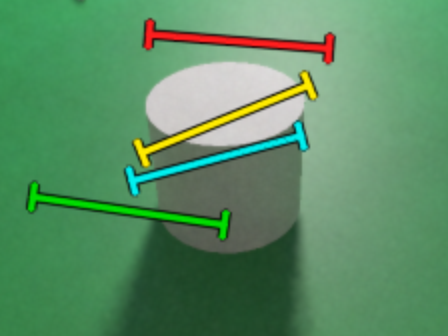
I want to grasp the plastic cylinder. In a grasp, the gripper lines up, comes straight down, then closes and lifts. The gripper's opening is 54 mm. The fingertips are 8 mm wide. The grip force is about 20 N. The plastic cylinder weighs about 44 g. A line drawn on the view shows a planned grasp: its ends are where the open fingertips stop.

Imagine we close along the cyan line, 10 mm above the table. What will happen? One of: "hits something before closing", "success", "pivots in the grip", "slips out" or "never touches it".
success
